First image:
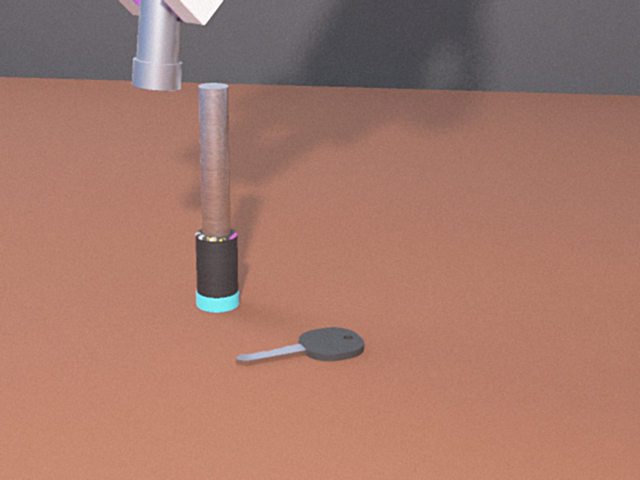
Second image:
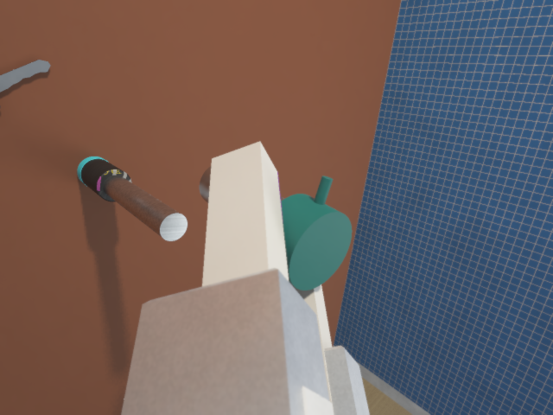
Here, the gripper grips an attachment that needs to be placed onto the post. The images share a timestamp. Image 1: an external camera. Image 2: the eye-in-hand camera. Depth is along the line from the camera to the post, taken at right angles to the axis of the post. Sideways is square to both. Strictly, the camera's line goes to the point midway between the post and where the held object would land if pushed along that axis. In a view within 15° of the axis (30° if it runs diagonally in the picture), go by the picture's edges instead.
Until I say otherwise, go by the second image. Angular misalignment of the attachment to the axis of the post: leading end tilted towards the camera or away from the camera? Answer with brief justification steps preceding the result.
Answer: Leading end at (219, 183)
50 mm back along its center line: (297, 235)
If it were straight, that would be at (308, 222)
The difference has a component of 3.0 px towards the camera
At about 1.78 px/mm, that's 3.0 / 1.78 = 1.7 mm
Its back end leans asin(1.7 / 50) = 2° that way, so its leading end points away from the camera
Answer: Away
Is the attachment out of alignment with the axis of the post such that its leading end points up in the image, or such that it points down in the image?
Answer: Up
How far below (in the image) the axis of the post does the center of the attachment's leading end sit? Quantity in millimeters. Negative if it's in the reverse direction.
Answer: -25.1
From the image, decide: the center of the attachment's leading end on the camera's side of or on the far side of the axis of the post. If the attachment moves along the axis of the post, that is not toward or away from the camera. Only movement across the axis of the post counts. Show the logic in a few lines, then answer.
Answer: The second image: leading end at (219, 183), post at (174, 227)
The first image: leading end at (156, 87), post at (213, 86)
Let g be the gap along the axis, d the offset away from the second image's camera, and s the offset downward in the second image
s ≈ -25.1 mm
In the second image it looks 3.7 mm out along the axis: 0.59 g + 0.8 d + 0.12 s = 3.7
In the first image it looks -0.2 mm out along the axis: 0.98 g + 0.14 d + 0.14 s = -0.2
Solving: g = 2.4 mm, d = 6.6 mm
Answer: Far side
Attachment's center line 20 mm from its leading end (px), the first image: (159, 35)
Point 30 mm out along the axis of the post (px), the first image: (211, 11)
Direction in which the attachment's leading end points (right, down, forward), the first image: [-0.11, 0.96, 0.27]
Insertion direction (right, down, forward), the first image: [-0.01, 0.94, 0.34]
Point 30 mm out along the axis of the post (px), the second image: (216, 257)
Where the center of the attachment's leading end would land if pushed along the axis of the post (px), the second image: (216, 181)
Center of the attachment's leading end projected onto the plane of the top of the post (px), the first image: (156, 93)
